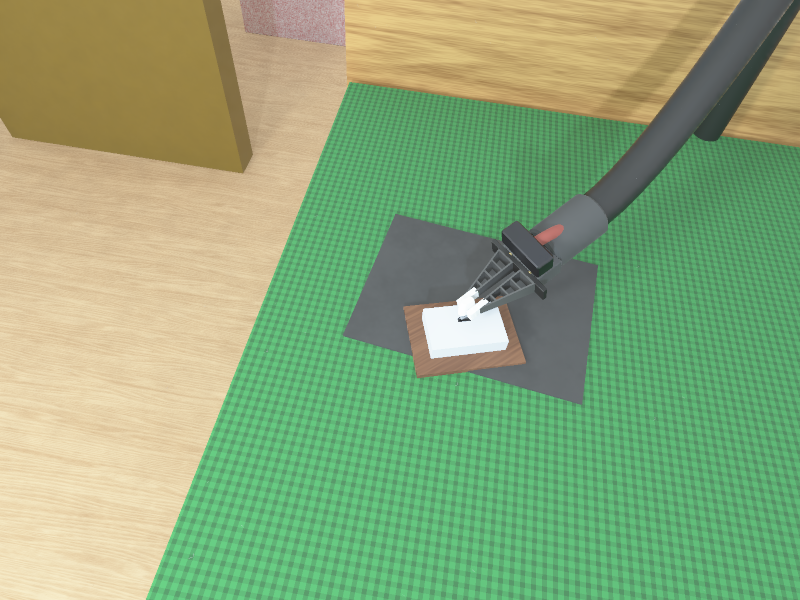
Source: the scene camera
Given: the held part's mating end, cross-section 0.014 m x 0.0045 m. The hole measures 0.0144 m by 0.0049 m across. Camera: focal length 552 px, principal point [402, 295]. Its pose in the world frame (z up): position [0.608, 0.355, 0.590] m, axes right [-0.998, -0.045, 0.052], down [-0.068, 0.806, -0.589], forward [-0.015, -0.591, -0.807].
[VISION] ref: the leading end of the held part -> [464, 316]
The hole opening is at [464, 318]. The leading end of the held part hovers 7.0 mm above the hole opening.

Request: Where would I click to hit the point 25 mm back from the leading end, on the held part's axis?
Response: [467, 302]

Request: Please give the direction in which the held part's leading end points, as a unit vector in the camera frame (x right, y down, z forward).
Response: [-0.04, 0.68, 0.73]

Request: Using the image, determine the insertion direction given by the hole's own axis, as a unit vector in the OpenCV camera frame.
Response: [-0.05, 0.59, 0.81]

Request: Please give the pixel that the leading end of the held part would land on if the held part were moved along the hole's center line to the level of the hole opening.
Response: [464, 319]

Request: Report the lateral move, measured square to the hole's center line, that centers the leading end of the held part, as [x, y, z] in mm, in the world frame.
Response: [-0.4, -0.8, 0.0]

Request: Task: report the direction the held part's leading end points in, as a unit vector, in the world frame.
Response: [-0.02, 0.12, -0.99]

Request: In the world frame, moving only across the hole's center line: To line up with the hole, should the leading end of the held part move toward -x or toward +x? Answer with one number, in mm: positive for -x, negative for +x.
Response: 0.4

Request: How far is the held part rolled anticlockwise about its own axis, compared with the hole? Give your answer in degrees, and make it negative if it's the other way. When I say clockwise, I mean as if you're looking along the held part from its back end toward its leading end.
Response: 26

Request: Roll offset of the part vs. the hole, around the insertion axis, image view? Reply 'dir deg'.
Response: ccw 26

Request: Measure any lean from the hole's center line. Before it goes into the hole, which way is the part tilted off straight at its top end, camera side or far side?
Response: Far side

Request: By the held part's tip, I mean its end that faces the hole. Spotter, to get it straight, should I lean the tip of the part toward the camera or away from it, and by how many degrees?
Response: Away from the camera, 6°
